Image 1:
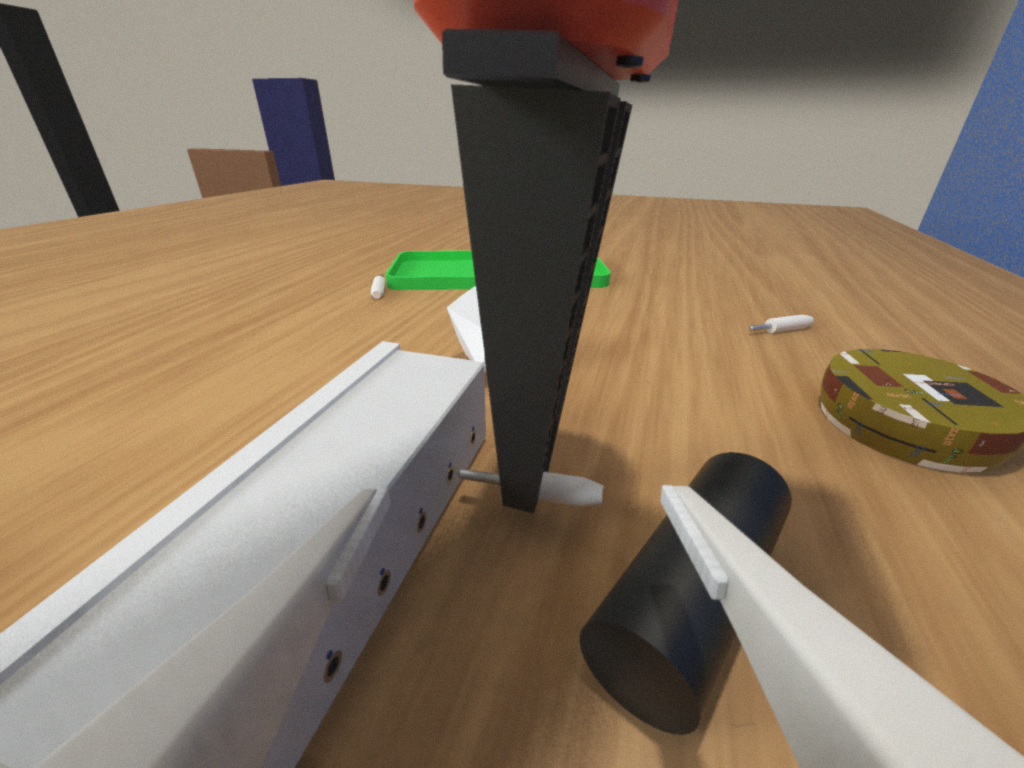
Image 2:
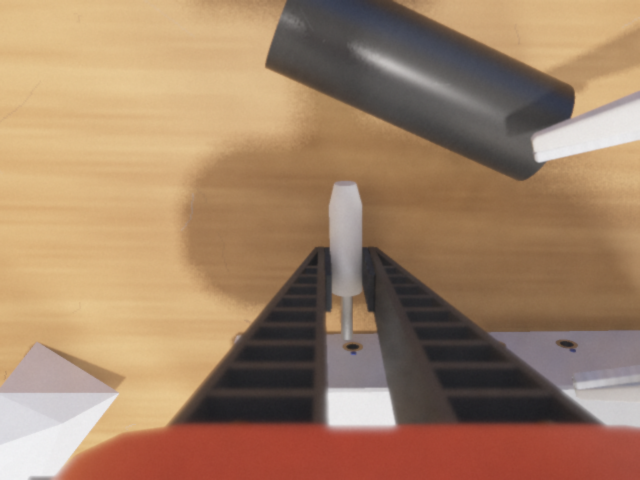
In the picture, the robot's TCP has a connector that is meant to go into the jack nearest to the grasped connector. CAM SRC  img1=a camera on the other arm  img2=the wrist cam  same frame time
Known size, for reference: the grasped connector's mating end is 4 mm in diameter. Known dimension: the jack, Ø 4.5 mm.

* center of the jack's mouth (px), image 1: [450, 475]
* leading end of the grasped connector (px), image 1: [459, 473]
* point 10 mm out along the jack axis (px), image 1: [475, 480]
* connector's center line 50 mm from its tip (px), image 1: [592, 493]
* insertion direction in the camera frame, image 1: [-0.96, -0.15, 0.23]
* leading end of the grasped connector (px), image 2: [347, 338]
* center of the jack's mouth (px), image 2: [352, 346]
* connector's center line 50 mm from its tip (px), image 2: [345, 194]
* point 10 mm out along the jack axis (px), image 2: [352, 319]
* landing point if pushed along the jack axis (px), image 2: [347, 346]
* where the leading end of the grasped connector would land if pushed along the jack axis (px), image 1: [452, 472]
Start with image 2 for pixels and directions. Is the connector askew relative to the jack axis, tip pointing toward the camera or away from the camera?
away
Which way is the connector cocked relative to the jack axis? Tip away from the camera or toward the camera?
away
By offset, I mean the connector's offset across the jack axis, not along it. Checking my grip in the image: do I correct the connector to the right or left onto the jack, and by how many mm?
Right, 1.9 mm
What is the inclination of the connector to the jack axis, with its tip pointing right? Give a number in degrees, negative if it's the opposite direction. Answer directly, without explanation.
1
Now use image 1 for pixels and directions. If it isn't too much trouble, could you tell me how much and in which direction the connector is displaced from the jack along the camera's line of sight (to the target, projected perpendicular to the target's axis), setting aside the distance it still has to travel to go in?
1.4 mm away from the camera
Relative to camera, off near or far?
Far
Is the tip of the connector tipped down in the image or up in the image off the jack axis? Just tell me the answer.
down
